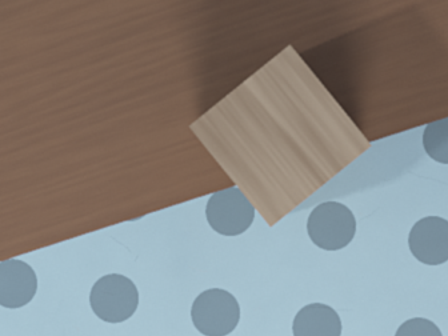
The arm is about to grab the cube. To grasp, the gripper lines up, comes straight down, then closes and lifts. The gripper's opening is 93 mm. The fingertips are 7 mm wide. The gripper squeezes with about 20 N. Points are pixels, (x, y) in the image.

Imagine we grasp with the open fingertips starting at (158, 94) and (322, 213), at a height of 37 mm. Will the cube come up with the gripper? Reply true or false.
true
